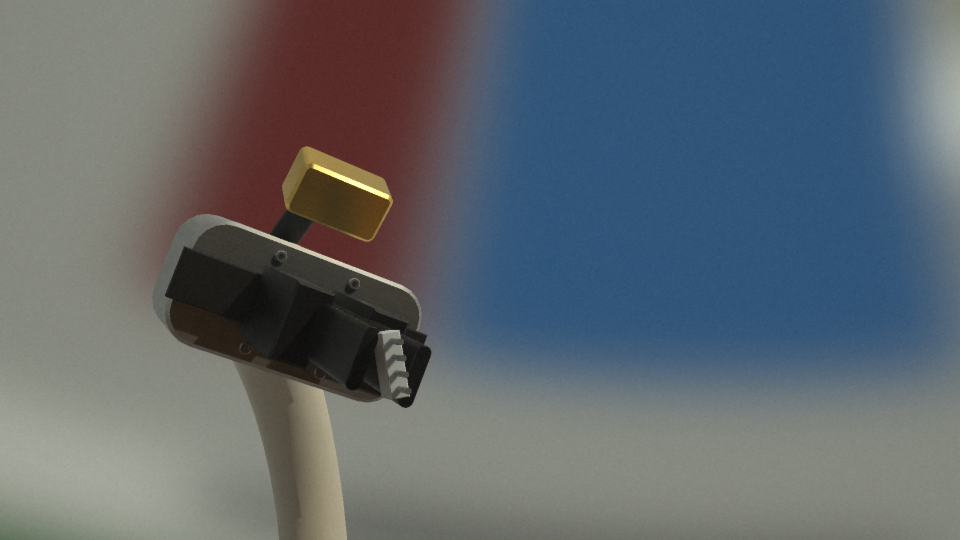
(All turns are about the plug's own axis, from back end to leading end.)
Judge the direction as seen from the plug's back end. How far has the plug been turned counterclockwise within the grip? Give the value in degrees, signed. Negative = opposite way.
-28
